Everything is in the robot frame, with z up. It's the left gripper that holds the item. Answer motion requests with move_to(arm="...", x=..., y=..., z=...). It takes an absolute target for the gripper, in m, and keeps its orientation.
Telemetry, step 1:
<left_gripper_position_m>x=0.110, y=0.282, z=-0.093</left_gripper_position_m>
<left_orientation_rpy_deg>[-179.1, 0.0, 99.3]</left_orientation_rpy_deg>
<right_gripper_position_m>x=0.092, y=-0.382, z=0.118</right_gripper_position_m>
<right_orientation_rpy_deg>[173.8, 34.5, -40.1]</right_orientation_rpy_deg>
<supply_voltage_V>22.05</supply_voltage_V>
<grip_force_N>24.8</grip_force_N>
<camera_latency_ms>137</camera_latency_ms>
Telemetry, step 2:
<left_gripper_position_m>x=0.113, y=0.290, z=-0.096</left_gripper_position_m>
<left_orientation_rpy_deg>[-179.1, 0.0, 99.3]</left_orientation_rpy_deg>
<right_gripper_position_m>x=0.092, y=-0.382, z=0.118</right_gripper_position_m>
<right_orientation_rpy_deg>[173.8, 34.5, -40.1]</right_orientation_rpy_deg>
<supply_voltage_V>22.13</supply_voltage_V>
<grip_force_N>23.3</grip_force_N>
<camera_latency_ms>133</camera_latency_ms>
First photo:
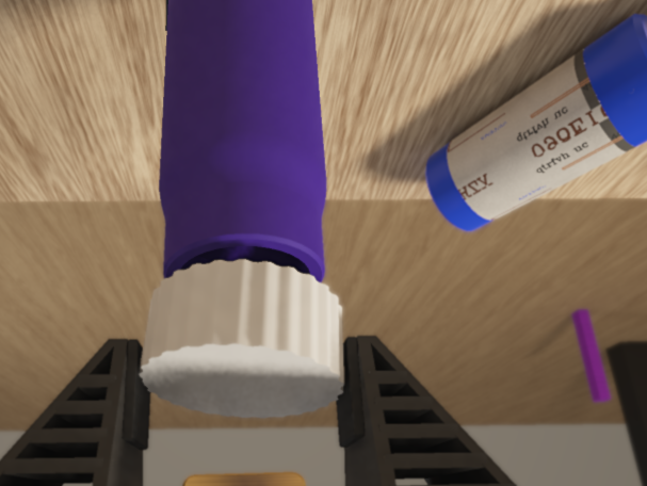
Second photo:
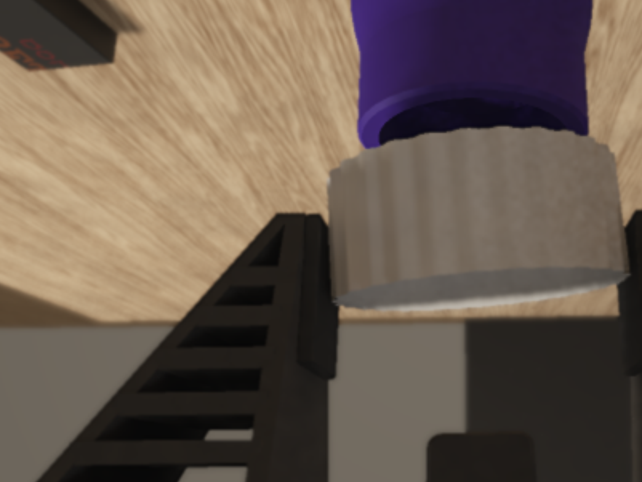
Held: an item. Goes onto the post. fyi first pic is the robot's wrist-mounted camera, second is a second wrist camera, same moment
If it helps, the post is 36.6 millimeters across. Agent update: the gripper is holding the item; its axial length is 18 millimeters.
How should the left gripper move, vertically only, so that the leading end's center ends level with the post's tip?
move_to(arm="left", x=0.113, y=0.290, z=-0.103)
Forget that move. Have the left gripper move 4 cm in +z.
move_to(arm="left", x=0.113, y=0.290, z=-0.056)
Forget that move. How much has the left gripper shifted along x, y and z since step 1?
x=0.003, y=0.008, z=-0.003
